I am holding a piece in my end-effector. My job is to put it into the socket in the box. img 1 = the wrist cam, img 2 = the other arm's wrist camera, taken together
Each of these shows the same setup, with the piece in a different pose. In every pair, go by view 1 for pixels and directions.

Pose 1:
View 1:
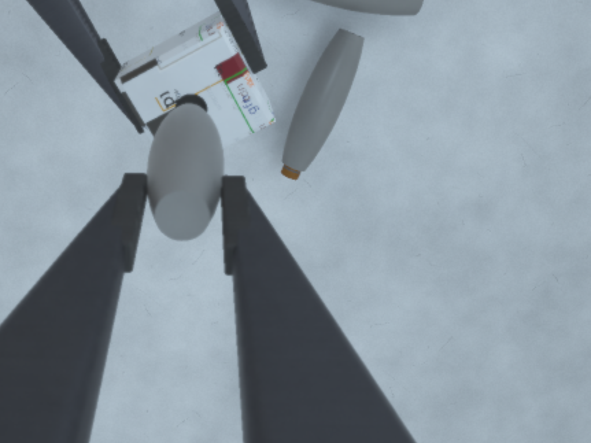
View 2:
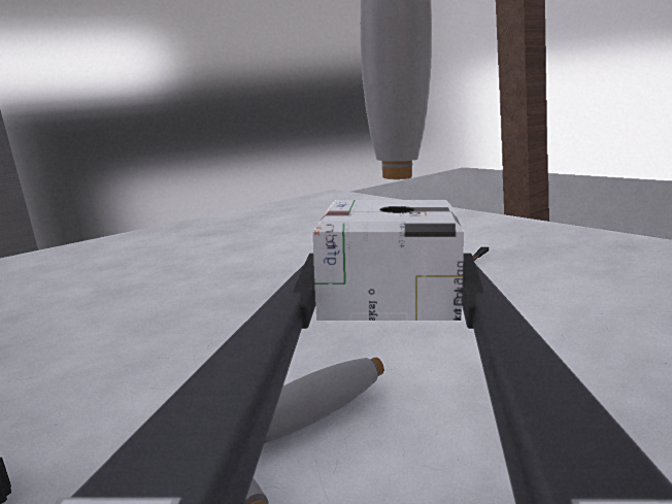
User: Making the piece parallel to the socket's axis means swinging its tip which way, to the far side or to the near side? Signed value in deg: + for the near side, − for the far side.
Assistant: 0.0
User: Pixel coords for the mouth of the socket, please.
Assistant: (191, 109)

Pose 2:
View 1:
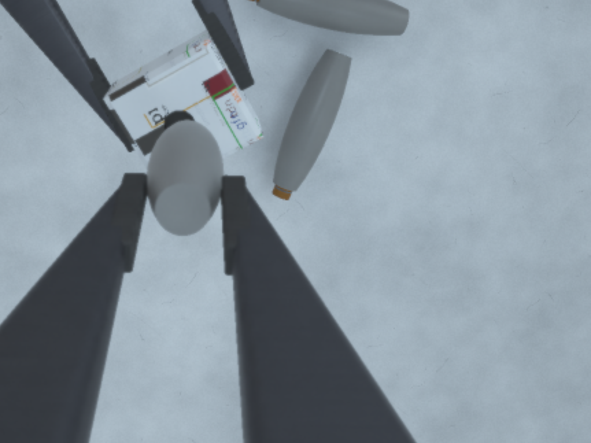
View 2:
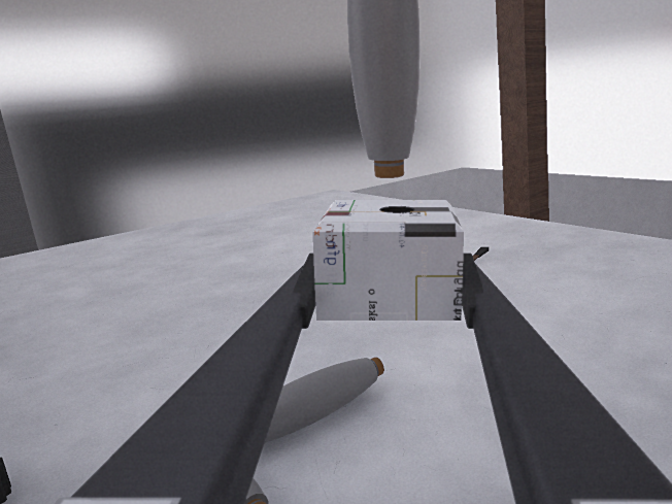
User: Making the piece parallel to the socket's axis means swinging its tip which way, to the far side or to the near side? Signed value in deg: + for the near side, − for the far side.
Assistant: +3.3
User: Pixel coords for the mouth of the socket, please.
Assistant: (179, 125)

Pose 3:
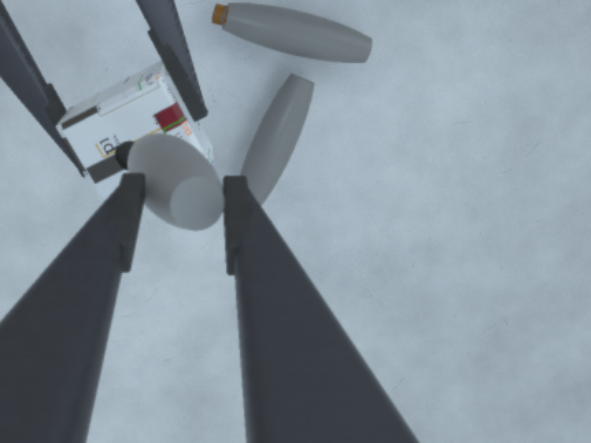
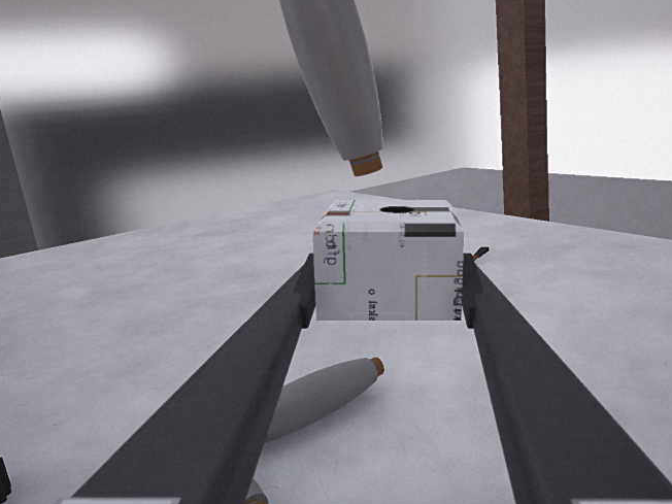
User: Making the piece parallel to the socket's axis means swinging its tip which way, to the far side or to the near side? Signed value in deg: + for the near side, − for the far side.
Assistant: +12.5
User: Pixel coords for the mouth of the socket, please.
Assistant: (130, 156)
